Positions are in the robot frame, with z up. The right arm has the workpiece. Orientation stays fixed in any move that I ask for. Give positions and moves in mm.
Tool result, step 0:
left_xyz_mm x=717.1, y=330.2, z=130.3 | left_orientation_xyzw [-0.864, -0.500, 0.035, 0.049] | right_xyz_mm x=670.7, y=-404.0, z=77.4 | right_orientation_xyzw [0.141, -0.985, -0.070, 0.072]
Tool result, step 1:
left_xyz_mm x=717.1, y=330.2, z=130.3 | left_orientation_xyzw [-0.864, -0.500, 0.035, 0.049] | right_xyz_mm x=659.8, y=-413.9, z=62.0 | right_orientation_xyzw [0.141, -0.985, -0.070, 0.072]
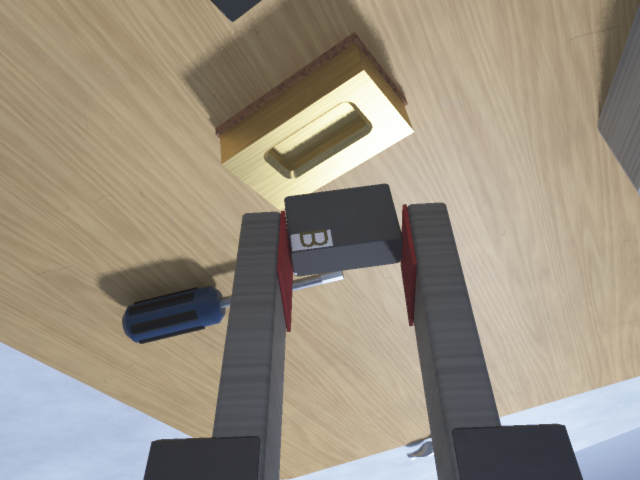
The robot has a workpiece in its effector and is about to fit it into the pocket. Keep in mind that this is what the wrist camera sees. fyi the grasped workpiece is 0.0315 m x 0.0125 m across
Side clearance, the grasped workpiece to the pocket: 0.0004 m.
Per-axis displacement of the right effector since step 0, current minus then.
x=-10.9, y=-9.9, z=-15.4
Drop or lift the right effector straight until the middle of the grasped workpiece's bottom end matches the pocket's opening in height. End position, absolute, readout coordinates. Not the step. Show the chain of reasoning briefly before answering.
Now at x=659.8, y=-413.9, z=62.0
Move by x=0.0, y=0.0, z=-28.2
x: 659.8 + 0.0 = 659.8
y: -413.9 + 0.0 = -413.9
z: 62.0 - 28.2 = 33.8
Answer: x=659.8, y=-413.9, z=33.8
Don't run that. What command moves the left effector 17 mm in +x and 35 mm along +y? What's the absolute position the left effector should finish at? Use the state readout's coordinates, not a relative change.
x=734.1, y=365.2, z=130.3
